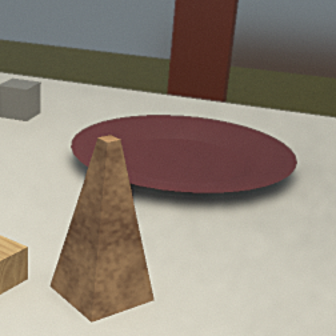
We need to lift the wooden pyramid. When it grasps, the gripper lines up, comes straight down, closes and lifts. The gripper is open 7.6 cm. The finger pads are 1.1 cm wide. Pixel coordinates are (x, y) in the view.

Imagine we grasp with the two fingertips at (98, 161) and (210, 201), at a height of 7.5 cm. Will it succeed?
No.
